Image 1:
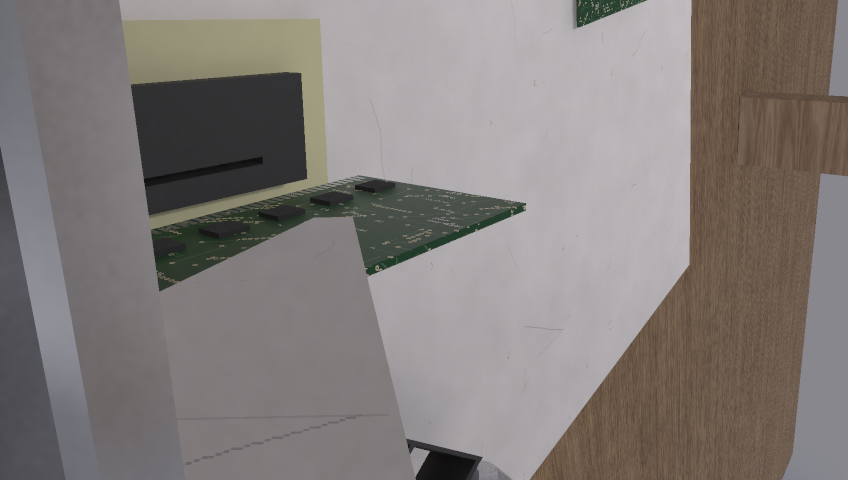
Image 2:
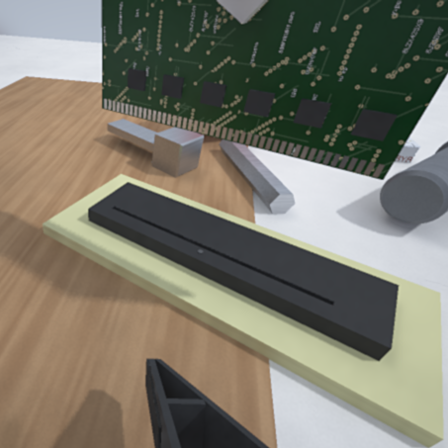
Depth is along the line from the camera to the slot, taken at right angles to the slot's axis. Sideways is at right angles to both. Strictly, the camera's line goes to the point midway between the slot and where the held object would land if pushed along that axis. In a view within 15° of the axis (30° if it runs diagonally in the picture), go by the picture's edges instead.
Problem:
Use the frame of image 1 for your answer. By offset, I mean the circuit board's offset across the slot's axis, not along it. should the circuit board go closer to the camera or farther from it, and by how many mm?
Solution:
farther from the camera, 5.7 mm

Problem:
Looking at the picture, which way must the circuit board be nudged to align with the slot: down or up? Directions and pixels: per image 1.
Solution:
Up

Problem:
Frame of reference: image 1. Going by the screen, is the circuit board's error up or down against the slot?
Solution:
The error is down on the screen.
